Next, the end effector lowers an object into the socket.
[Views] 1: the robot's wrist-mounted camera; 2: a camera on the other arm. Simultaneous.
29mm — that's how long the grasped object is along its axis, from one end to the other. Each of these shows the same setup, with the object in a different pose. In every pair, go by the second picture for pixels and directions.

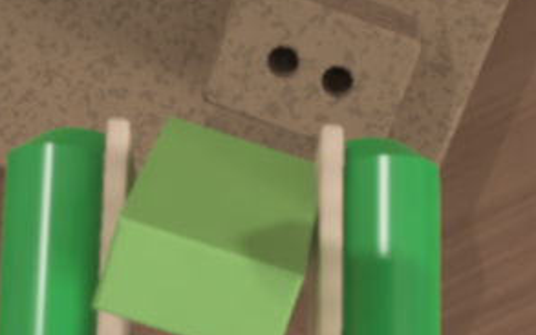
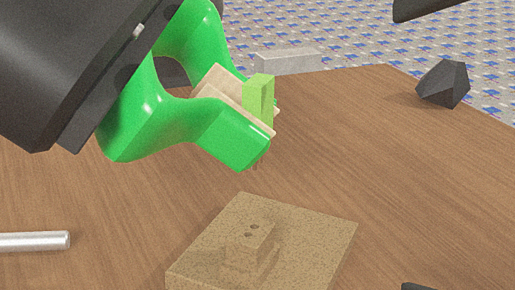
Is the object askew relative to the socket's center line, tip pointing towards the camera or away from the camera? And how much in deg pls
0 degrees

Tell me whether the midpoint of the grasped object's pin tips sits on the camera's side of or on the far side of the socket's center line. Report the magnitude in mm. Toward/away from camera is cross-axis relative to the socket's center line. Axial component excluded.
2.9 mm to the far side

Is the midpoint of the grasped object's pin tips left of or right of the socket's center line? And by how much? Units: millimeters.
0.7 mm right
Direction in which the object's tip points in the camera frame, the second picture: [0.00, 0.88, 0.47]

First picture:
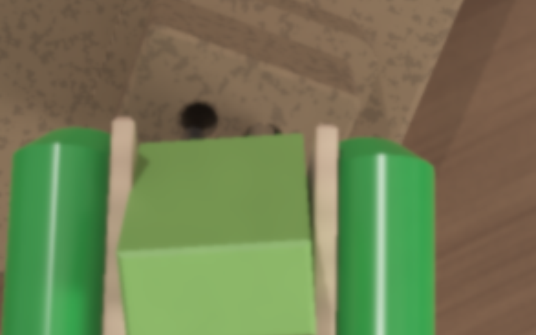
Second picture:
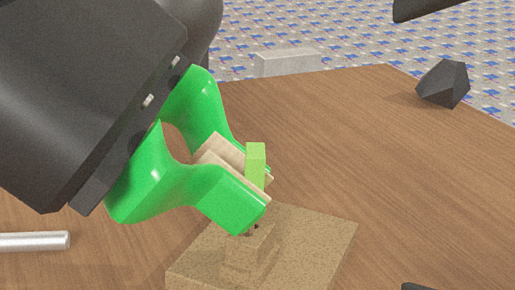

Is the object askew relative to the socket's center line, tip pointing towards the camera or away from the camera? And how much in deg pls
1 degree towards

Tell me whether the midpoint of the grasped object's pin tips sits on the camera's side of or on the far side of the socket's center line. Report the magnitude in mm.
0.3 mm to the far side

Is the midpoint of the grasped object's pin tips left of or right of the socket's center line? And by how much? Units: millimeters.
0.1 mm left
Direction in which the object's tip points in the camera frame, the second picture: [-0.04, 0.89, 0.46]

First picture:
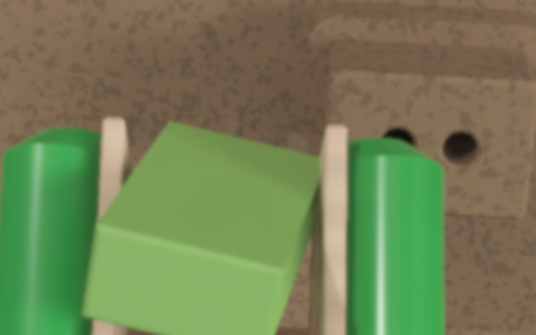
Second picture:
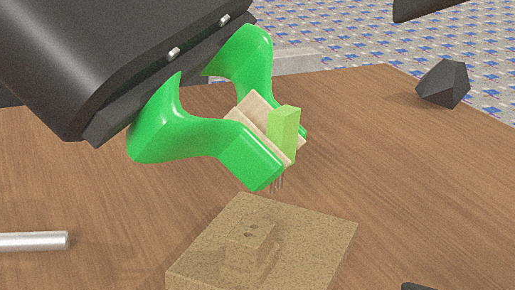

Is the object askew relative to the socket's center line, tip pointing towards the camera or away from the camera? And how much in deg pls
5 degrees towards

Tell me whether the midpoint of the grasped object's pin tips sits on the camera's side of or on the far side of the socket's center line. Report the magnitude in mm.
10.9 mm to the far side

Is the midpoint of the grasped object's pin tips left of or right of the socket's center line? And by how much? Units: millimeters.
7.5 mm right
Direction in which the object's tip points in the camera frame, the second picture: [-0.07, 0.92, 0.39]

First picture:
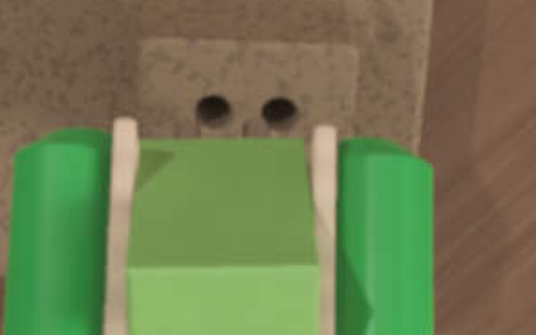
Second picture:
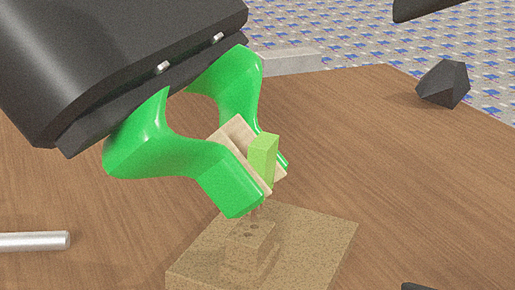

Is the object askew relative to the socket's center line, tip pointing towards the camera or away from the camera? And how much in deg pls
2 degrees away

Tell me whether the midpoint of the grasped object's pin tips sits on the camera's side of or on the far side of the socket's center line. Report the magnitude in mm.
1.4 mm to the far side

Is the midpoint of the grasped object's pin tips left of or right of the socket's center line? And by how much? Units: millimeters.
1.4 mm right
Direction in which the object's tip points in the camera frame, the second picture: [-0.07, 0.86, 0.50]

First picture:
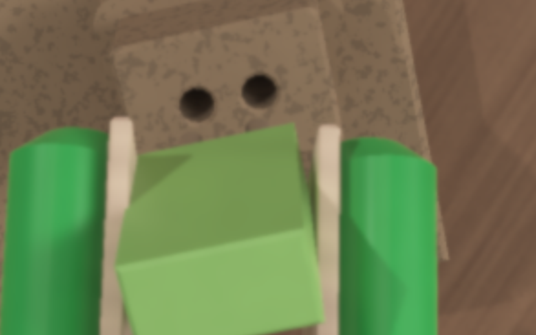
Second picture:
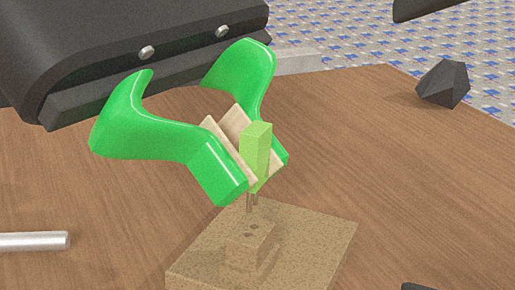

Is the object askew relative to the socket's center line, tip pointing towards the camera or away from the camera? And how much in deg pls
0 degrees

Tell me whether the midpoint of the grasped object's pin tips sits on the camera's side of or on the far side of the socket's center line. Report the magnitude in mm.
0.3 mm to the far side

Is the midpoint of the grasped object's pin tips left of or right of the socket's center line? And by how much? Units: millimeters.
0.1 mm left
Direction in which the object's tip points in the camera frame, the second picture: [-0.03, 0.88, 0.47]
